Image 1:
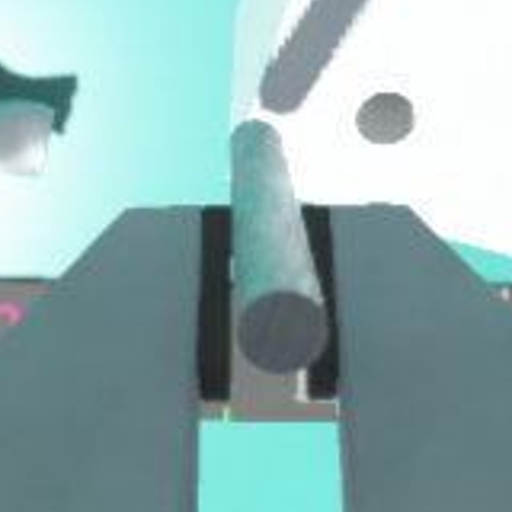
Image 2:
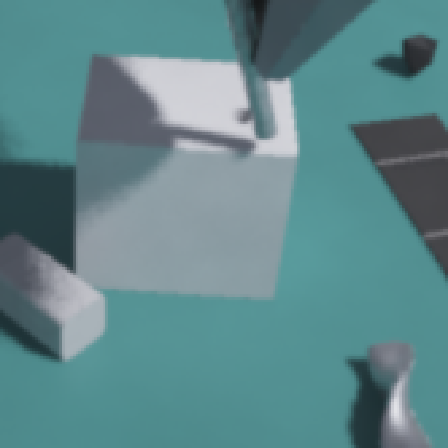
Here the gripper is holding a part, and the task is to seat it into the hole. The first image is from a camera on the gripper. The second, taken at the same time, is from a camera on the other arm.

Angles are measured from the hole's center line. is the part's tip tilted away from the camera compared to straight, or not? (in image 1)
yes

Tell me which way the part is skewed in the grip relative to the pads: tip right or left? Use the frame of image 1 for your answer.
left

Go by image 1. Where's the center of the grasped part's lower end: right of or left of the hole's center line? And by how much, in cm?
left, 1.34 cm

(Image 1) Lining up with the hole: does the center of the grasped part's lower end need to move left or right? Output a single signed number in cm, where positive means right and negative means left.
1.34

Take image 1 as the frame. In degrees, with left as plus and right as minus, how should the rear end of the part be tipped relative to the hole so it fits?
+4°
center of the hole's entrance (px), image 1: (386, 119)
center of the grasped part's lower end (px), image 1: (255, 145)
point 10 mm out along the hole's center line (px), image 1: (396, 168)
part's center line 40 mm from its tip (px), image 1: (277, 294)
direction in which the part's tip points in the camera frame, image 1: [-0.03, -0.22, 0.97]
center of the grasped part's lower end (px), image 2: (266, 132)
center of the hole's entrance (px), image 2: (243, 115)
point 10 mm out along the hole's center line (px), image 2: (247, 80)
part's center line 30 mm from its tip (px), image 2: (242, 23)
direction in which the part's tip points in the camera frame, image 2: [0.22, 0.80, 0.55]
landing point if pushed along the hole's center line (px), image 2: (263, 149)
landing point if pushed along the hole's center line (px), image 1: (256, 122)

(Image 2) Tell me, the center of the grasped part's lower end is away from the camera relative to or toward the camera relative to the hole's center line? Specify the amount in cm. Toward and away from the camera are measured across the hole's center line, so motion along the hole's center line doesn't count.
toward, 1.21 cm
